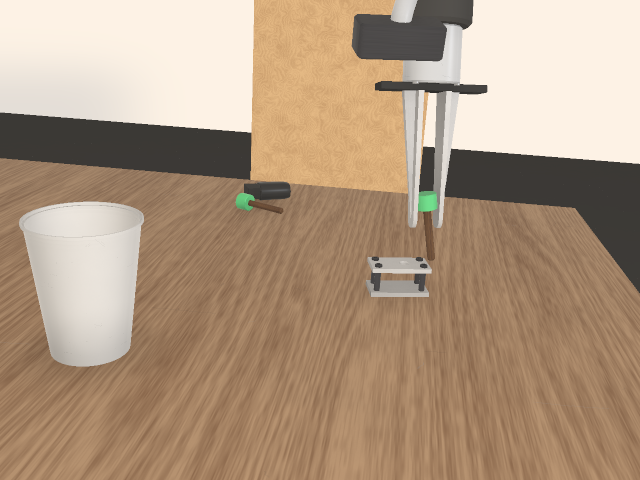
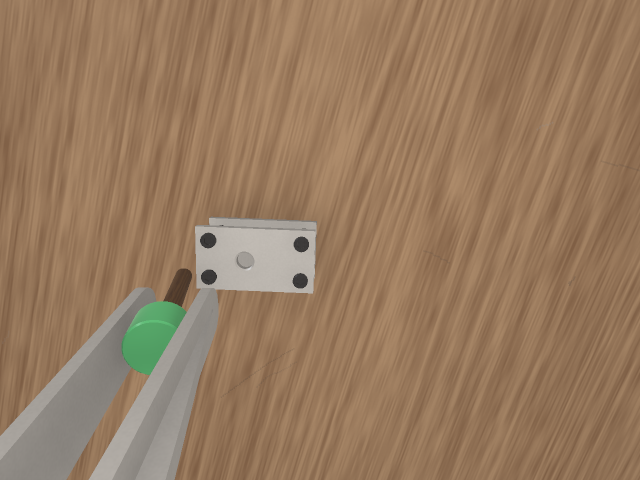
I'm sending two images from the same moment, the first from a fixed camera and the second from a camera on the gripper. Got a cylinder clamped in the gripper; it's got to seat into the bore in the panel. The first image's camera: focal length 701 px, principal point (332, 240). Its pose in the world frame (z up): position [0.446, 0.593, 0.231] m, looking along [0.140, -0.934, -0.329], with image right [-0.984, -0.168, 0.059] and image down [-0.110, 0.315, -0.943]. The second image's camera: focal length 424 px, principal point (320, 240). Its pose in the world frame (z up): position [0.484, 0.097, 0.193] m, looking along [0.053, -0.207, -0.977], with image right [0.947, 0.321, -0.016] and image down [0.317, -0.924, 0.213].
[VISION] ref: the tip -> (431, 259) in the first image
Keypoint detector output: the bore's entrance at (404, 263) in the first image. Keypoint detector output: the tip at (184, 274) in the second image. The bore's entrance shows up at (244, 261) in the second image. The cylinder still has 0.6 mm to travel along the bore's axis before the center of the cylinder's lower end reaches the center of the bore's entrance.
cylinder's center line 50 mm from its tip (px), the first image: (426, 202)
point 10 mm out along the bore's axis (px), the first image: (405, 251)
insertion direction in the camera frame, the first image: [-0.06, 0.94, 0.33]
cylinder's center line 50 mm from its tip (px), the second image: (160, 335)
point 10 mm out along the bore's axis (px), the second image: (239, 268)
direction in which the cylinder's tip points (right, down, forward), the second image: [-0.16, -0.29, 0.94]
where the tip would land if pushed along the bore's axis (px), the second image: (184, 274)
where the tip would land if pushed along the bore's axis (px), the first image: (431, 260)
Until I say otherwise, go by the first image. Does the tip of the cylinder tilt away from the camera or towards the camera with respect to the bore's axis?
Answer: towards
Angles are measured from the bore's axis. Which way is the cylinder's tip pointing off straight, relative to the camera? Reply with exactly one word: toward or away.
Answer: toward
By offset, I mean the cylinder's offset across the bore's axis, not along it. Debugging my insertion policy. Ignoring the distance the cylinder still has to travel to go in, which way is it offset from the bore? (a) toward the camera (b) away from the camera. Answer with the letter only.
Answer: b
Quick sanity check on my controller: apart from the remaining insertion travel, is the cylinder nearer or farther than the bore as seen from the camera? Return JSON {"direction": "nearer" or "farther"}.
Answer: {"direction": "farther"}
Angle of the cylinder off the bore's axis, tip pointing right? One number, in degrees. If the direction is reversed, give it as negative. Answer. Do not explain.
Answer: 10.8
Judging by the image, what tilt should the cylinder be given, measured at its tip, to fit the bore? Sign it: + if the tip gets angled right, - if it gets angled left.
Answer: -10.8°
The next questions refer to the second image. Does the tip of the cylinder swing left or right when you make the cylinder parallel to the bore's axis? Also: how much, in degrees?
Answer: right, 9.9°
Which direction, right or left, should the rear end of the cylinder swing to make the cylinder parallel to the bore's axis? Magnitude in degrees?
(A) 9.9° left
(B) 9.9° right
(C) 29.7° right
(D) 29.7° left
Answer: A
